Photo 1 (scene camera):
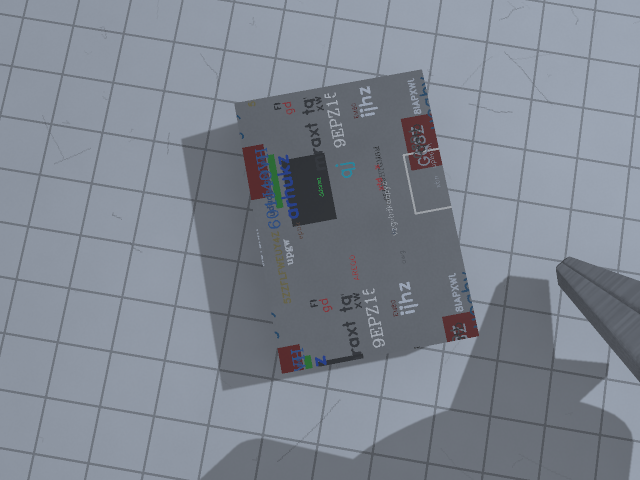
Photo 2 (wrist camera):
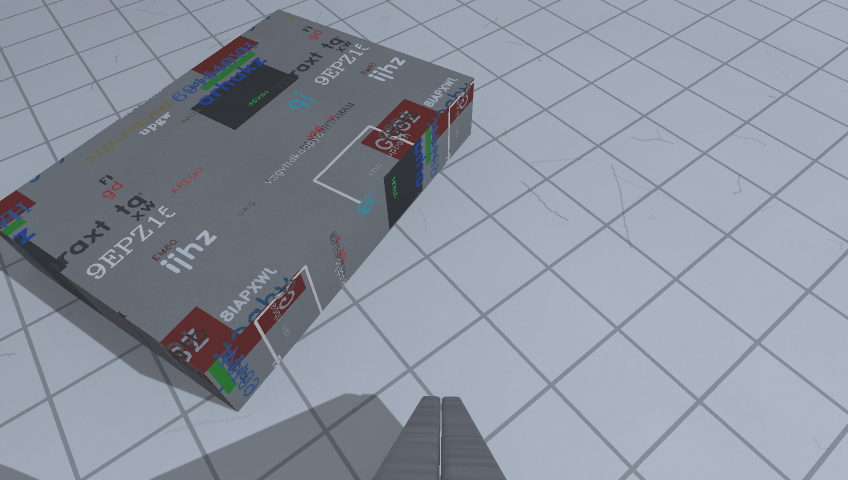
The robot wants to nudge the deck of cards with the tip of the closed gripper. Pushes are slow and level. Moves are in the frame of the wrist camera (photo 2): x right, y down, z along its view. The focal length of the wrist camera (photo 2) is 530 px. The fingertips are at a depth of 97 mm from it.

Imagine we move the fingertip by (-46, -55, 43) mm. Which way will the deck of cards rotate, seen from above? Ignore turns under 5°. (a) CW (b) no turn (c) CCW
b

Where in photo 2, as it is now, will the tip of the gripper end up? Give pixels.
(261, 159)

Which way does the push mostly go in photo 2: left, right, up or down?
up

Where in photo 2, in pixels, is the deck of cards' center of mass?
(262, 168)
